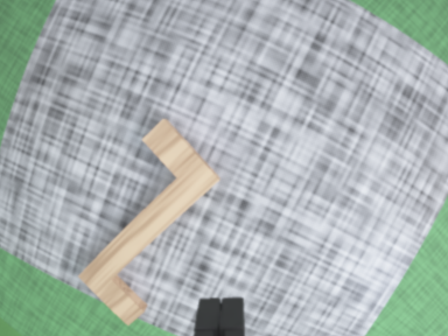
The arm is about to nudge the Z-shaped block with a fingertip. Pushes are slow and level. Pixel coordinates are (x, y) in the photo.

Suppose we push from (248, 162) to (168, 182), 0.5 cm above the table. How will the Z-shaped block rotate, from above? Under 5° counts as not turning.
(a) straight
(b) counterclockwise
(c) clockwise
b
